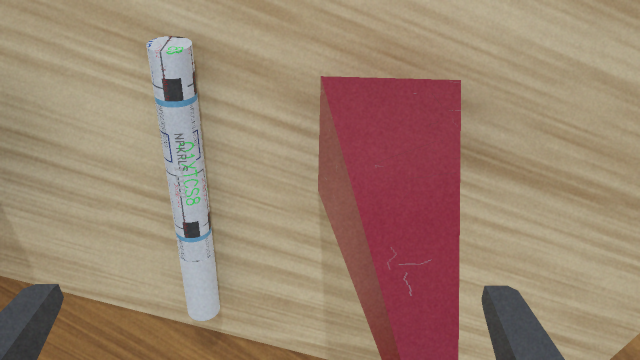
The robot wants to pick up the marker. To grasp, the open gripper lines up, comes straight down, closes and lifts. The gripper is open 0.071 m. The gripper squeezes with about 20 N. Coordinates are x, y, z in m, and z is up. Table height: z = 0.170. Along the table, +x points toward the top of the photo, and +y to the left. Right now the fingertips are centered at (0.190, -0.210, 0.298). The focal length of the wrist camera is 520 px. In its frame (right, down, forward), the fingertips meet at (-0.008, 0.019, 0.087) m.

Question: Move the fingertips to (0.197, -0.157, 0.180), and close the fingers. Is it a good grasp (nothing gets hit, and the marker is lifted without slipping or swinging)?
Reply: No.

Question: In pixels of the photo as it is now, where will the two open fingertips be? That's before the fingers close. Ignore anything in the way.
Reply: (49, 23) and (252, 22)

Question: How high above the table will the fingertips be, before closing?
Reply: 0.010 m
